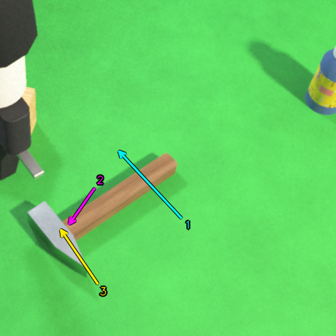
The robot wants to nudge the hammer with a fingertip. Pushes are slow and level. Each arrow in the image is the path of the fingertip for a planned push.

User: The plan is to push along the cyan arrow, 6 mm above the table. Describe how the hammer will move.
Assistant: It slides, and turns counterclockwise by about 30° (seen from above).
